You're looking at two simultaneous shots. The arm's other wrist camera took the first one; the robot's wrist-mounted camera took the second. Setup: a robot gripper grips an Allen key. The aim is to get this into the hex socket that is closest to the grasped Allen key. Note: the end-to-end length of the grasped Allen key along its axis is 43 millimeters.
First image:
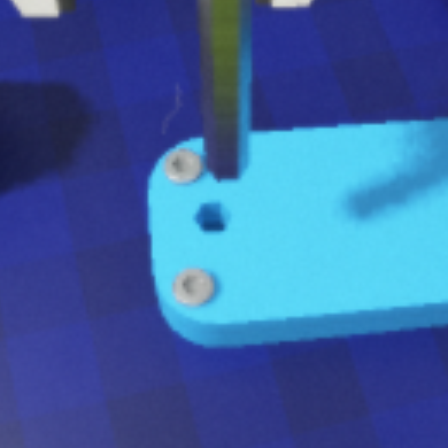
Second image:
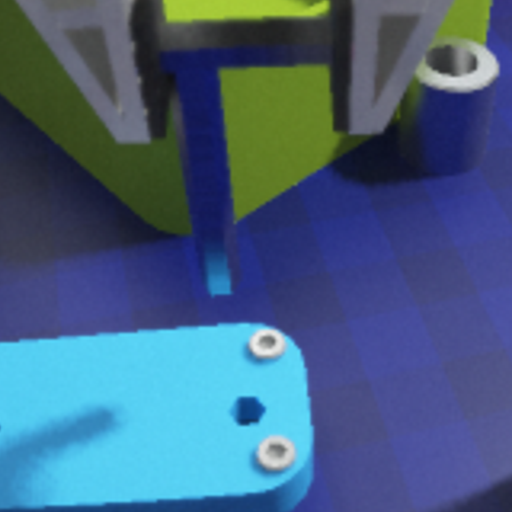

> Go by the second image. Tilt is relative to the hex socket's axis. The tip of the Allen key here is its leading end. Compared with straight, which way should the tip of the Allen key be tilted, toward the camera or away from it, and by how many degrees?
Toward the camera, 5.3°

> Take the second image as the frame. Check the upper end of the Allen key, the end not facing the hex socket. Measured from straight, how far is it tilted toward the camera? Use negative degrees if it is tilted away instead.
5.3°

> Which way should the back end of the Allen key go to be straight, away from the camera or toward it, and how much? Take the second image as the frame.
Away from the camera, 5.3 degrees.

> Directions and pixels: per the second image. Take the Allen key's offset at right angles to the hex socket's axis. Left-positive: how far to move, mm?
-1.3 mm

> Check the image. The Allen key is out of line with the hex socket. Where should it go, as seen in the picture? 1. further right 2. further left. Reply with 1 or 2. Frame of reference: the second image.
1

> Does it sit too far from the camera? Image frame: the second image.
Yes.

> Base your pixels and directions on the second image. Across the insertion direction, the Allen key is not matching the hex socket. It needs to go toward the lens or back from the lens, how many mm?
Toward the lens, 5.5 mm.

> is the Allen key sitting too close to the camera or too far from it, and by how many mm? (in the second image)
too far from the camera, 5.5 mm
